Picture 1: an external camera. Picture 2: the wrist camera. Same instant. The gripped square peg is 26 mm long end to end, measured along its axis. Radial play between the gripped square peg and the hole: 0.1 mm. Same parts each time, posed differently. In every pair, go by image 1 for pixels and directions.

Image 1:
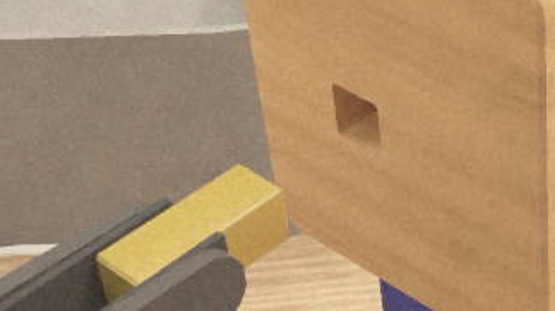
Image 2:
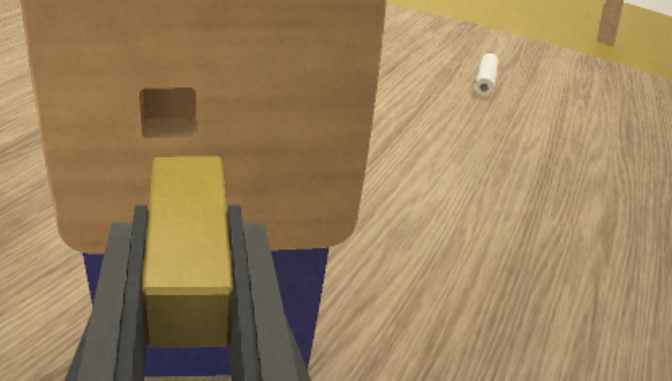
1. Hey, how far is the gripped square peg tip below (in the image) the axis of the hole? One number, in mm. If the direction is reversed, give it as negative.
+2

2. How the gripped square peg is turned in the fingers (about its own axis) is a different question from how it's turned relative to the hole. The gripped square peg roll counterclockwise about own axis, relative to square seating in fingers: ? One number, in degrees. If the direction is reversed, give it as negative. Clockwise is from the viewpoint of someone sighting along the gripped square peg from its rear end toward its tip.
+0.6

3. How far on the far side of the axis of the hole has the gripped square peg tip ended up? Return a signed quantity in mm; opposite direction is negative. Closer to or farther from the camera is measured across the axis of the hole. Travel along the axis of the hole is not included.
-2
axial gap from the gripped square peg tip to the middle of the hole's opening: 22 mm

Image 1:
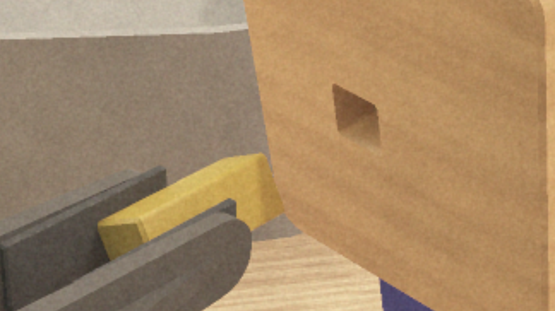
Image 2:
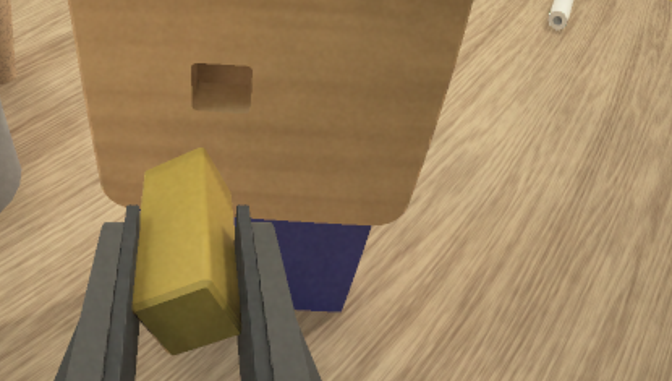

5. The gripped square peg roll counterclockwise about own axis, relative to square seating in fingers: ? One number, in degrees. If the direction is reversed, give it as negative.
+27.2

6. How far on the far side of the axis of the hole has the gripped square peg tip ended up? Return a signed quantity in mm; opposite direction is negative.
+4
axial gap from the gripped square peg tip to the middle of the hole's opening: 18 mm

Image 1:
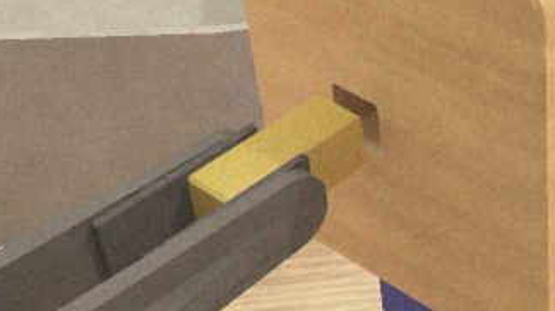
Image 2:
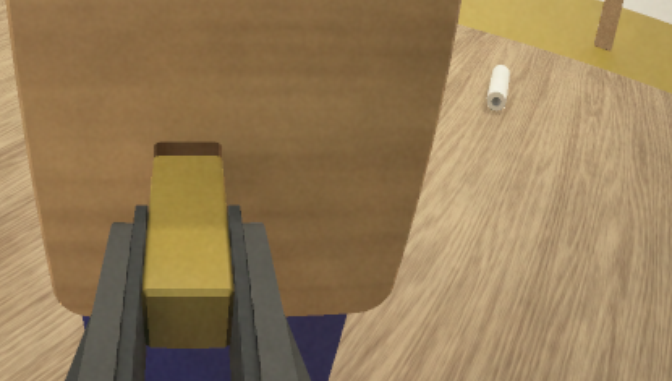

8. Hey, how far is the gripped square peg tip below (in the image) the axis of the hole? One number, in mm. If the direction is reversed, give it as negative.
0

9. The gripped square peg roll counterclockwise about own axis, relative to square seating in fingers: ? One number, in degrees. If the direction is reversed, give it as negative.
0.0

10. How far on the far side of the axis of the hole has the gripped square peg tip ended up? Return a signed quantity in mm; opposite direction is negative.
0
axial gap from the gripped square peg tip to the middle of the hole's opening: 3 mm

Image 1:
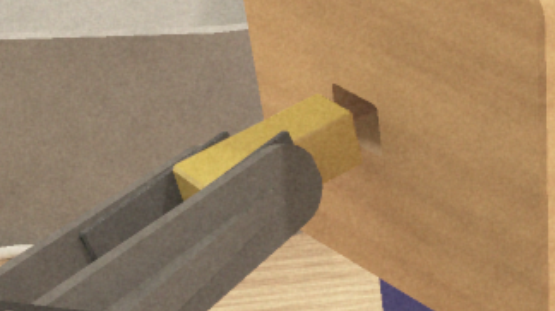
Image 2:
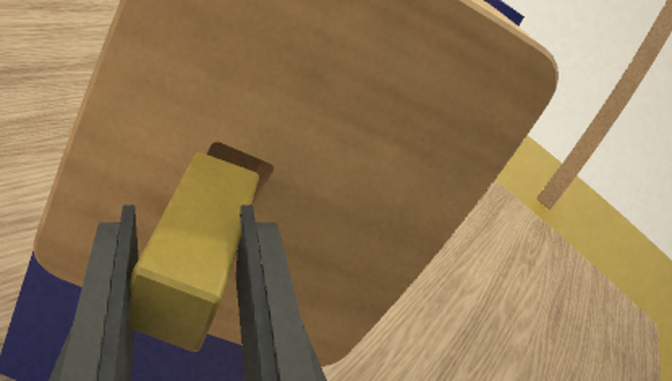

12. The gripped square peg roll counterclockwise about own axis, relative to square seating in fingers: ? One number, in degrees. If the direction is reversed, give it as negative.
-14.5

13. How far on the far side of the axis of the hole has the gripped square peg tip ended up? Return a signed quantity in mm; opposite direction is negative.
+1
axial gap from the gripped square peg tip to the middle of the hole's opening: 2 mm

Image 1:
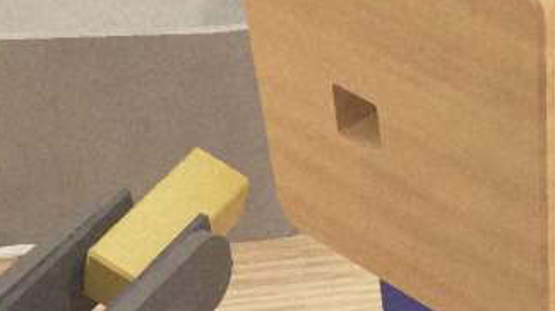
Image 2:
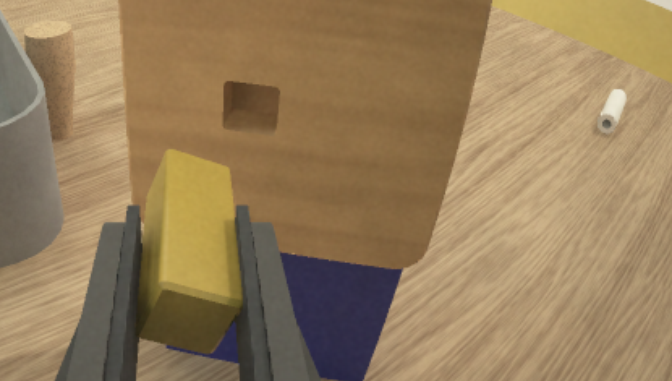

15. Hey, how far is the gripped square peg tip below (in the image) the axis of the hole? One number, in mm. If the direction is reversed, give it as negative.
-3

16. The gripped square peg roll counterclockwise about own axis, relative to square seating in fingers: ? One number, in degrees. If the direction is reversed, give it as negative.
-20.9

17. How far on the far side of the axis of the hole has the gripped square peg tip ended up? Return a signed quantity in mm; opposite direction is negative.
+3
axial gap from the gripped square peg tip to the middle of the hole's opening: 23 mm
